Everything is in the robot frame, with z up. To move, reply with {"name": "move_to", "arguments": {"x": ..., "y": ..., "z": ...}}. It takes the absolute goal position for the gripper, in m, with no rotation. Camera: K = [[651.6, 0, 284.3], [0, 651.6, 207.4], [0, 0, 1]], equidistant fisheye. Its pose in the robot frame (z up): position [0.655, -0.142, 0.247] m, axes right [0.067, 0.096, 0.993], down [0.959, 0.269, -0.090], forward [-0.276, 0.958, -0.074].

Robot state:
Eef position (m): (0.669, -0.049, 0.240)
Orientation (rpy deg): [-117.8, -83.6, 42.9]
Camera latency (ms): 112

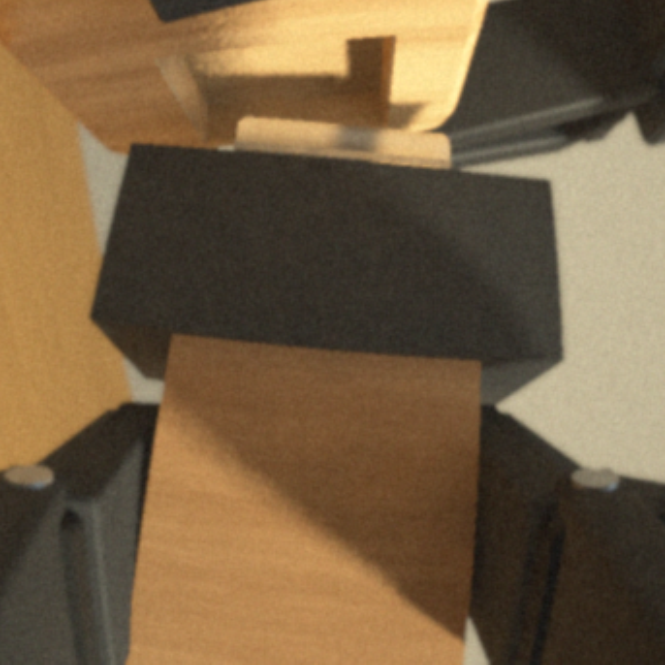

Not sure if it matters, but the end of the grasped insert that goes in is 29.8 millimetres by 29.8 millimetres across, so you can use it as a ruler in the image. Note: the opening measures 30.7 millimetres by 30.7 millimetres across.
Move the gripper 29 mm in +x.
{"name": "move_to", "arguments": {"x": 0.698, "y": -0.049, "z": 0.240}}
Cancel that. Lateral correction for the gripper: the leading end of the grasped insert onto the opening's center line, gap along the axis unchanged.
{"name": "move_to", "arguments": {"x": 0.669, "y": -0.060, "z": 0.233}}
